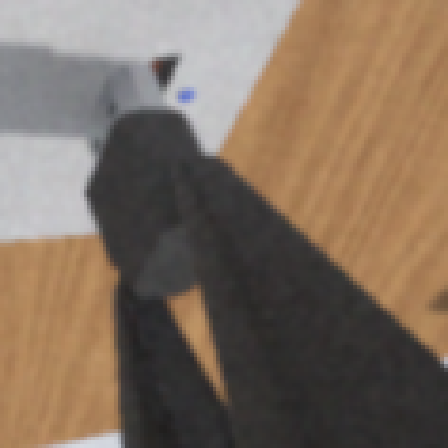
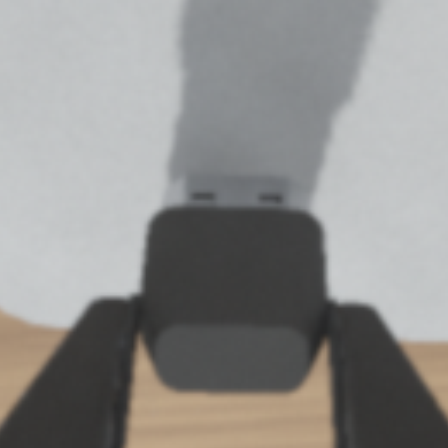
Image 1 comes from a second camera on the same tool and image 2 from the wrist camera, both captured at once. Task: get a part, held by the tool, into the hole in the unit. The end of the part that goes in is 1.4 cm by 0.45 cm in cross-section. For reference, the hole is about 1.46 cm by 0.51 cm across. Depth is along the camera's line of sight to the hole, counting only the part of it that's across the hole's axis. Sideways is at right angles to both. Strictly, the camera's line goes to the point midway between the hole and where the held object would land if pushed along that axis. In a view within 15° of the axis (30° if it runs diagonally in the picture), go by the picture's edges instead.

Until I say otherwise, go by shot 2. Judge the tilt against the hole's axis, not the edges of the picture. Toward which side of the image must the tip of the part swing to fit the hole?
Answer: Right
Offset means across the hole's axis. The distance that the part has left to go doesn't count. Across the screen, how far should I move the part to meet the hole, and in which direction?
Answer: 0.9 mm to the right
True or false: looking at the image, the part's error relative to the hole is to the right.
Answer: False
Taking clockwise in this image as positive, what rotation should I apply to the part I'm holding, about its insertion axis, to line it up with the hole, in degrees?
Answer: -3°
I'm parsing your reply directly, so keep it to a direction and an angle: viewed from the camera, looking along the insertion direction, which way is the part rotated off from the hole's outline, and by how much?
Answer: clockwise 3°
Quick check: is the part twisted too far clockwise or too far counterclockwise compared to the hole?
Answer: clockwise
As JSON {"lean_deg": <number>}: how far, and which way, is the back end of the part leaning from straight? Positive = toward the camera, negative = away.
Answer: {"lean_deg": 4}
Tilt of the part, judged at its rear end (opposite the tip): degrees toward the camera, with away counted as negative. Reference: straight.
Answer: 4°
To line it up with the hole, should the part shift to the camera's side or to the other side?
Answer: the other side
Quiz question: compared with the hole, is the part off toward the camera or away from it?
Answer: Toward it
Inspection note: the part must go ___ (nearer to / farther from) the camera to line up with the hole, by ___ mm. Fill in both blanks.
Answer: Farther from, 4.0 mm
